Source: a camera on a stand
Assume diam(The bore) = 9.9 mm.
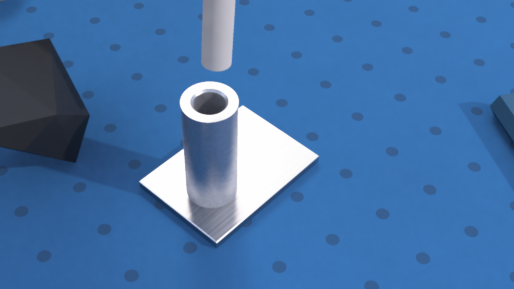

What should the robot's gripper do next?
Tilt the grasped pipe's tail end 3° to the left and 4° toward the viewer, pivoting on its tip. Move the grasped pipe 2.3 mm to the left and 3.4 mm toward the viewer. Then slide it straight in.

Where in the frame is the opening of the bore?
(209, 101)

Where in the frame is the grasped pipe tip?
(216, 62)

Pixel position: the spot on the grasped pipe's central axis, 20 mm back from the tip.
(219, 1)

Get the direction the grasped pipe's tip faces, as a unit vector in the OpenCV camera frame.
[-0.07, 0.73, 0.68]

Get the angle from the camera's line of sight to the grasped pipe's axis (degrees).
54°

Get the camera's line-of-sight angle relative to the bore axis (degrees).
46°

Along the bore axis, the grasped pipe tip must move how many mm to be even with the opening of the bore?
12.2 mm

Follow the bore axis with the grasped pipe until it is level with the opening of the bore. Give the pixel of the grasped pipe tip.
(216, 93)

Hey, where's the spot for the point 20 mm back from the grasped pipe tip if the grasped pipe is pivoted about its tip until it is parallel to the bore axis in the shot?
(215, 4)

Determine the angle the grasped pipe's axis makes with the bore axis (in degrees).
5°
